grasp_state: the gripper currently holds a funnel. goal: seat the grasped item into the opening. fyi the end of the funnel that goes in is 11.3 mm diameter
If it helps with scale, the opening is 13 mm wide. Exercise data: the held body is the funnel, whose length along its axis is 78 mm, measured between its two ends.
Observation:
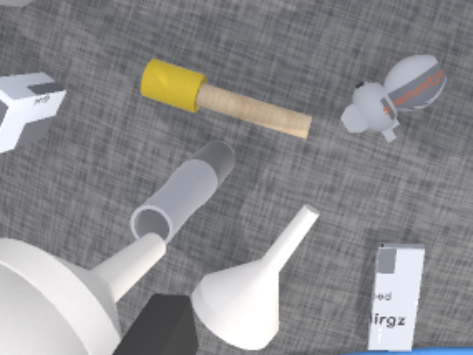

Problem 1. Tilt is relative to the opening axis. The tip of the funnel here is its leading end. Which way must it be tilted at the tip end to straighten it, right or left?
left
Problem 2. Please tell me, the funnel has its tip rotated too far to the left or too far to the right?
Too far to the right.
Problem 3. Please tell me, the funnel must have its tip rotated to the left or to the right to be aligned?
To the left.
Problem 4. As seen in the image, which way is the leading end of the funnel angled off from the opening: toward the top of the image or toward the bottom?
bottom
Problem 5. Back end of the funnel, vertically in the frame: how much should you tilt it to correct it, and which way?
2°, down
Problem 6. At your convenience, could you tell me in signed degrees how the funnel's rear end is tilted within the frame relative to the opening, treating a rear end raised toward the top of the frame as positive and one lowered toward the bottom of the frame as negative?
+2°
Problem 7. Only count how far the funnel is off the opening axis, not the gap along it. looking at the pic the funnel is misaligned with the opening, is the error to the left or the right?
to the right
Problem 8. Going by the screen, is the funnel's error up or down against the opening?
The error is down on the screen.
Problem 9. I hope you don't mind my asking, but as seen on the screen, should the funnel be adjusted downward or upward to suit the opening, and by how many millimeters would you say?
Upward, 3.8 mm
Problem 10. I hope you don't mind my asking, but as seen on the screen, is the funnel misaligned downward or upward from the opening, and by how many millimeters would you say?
Downward, 3.8 mm
